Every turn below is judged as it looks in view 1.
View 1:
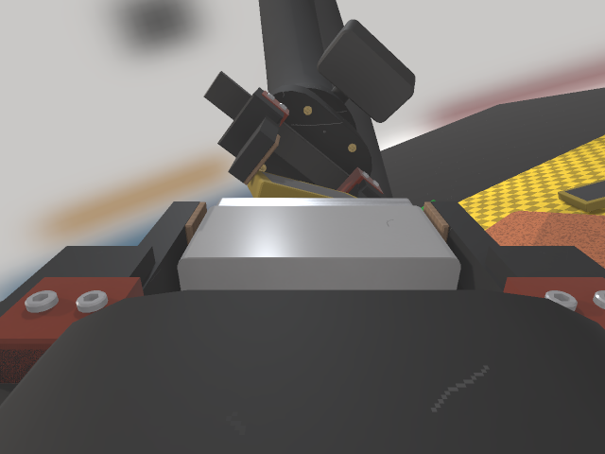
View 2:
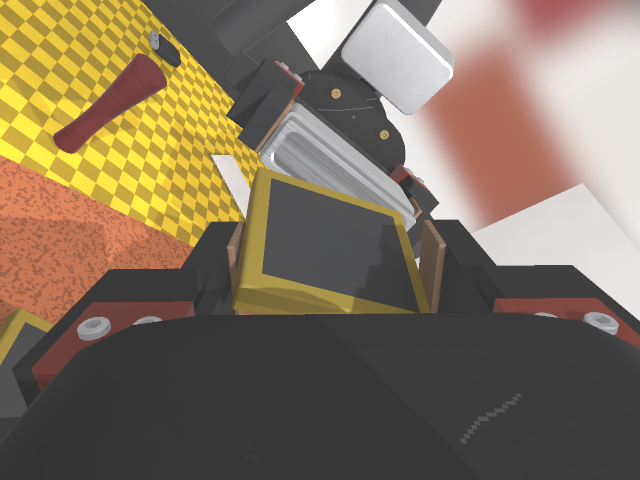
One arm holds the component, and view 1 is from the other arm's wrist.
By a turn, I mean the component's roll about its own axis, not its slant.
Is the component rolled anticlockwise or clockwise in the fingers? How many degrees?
23° anticlockwise
